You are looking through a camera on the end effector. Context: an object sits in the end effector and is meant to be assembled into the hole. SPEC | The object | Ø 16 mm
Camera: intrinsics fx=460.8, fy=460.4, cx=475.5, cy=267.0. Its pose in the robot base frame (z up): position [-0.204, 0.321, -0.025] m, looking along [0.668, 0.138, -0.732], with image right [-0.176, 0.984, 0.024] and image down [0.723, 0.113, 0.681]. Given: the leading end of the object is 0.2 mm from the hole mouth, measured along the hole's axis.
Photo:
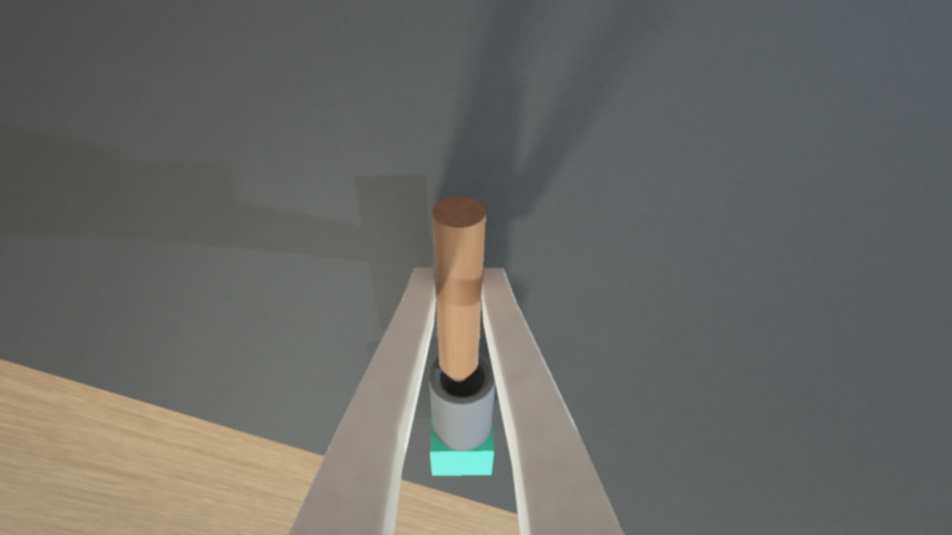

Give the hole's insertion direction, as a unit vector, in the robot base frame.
[0.99, 0.15, 0.00]

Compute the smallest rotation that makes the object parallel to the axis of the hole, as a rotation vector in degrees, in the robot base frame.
[0, 0, 0]

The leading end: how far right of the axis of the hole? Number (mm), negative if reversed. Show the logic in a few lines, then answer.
Leading end at (458, 374), hole at (462, 374)
Gap along the axis ≈ 0.2 mm
Pushed straight in, it lands at (458, 374)
Its miss has a component of 3.8 px left
Scale that way ≈ 2.35 px/mm
Offset = 3.8 / 2.35 = 1.6 mm
Answer: -1.6

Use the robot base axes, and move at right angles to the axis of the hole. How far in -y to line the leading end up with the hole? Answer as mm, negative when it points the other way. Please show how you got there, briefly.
Move right ≈ 1.6 mm, along [-0.15, 0.99, 0.00]
Move away from the camera ≈ -0.1 mm, along [0.00, 0.00, -1.00]
y: 1.6 × 0.99 + -0.1 × 0.0 = 1.6 mm
Answer: -1.6

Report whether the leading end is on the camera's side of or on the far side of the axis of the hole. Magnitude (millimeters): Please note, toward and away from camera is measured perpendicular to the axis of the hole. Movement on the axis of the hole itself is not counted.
far side, 0.1 mm

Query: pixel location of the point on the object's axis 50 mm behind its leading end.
(458, 292)

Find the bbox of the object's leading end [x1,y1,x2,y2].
[450, 367, 466, 381]

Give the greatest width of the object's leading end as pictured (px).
16 px

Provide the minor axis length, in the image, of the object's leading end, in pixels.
14 px

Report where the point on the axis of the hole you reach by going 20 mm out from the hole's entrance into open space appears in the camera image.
(462, 345)

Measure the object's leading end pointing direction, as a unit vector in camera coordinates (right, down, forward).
[-0.03, 0.73, 0.68]

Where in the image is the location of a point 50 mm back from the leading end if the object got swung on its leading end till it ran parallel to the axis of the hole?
(458, 292)
